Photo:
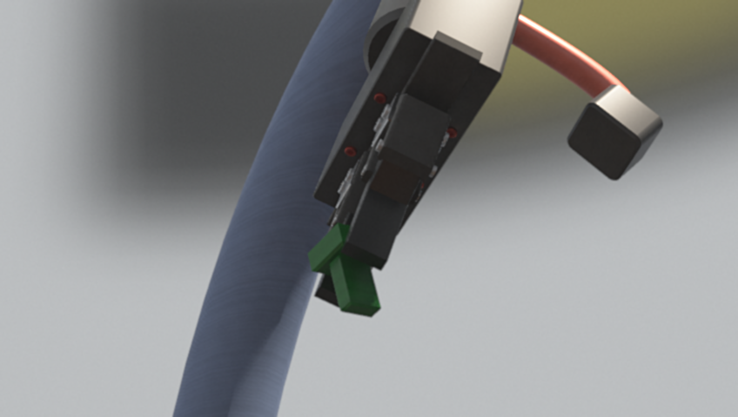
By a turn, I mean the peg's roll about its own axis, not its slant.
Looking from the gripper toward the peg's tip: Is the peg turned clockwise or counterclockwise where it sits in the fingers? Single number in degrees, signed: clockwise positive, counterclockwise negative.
-14.3

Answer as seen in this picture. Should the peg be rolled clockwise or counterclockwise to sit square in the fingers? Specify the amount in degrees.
14.3° counterclockwise

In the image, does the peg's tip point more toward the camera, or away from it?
Toward
